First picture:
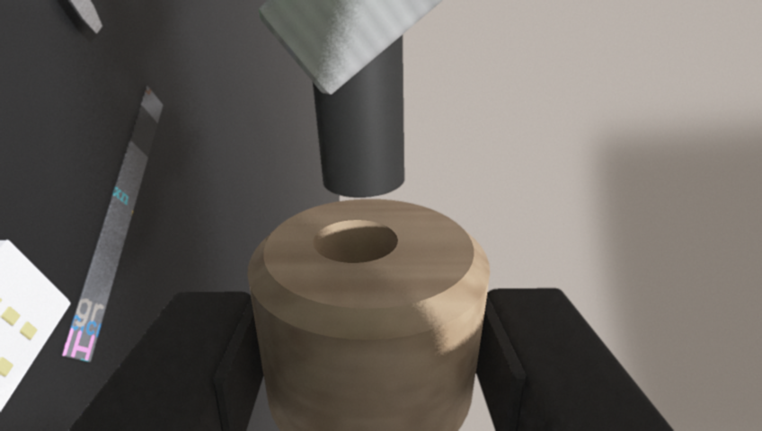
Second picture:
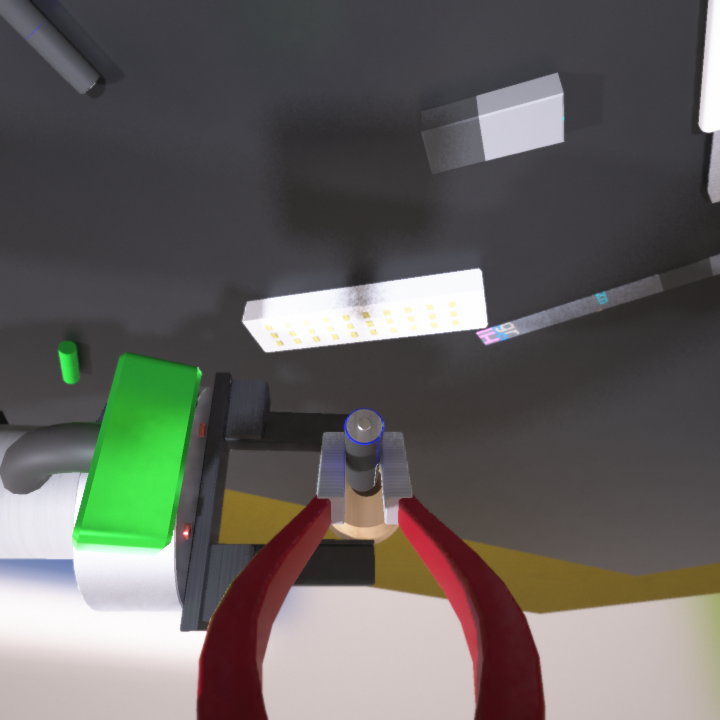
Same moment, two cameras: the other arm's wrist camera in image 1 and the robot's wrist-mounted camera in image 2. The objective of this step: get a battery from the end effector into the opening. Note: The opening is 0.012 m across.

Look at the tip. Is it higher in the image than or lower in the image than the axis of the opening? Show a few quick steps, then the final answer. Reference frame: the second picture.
Tip at x=362, y=476, opening at x=366, y=479
Gap along the axis ≈ 9.4 mm
Pushed straight in, it lands at x=361, y=483
Its miss has a component of 3.8 px toward the bottom of the picture
Scale that way ≈ 2.8 px/mm
Offset = 3.8 / 2.8 = 1.4 mm
=> Lower

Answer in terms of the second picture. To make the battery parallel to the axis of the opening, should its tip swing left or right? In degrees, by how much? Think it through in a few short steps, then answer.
Tip at x=362, y=476
30 mm back along its center line: x=363, y=444
If it were straight, that would be at x=363, y=448
The difference has a component of 0.1 px right
At about 3.49 px/mm, that's 0.1 / 3.49 = 0.0 mm
Its back end leans asin(0.0 / 30) = 0° that way
=> 0°

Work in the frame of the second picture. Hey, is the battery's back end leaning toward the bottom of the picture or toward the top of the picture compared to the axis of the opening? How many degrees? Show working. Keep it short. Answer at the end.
Tip at x=362, y=476
30 mm back along its center line: x=363, y=444
If it were straight, that would be at x=363, y=448
The difference has a component of 4.2 px toward the top of the picture
At about 3.37 px/mm, that's 4.2 / 3.37 = 1.2 mm
Its back end leans asin(1.2 / 30) = 2° that way, so its tip points toward the bottom of the picture
=> 2° up
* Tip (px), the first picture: x=364, y=182
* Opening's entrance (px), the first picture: x=355, y=239
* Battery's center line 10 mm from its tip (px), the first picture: x=359, y=104
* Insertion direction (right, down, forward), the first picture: [0.00, 0.90, 0.45]
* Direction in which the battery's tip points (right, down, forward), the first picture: [0.04, 0.89, 0.45]
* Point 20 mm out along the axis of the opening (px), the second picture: x=367, y=463
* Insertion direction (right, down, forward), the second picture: [-0.01, 0.47, 0.88]
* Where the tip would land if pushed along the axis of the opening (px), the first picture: x=364, y=245

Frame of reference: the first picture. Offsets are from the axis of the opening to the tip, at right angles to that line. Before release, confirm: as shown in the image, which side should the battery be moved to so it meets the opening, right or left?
Left

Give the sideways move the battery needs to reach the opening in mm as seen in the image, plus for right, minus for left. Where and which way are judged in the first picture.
-1.3 mm
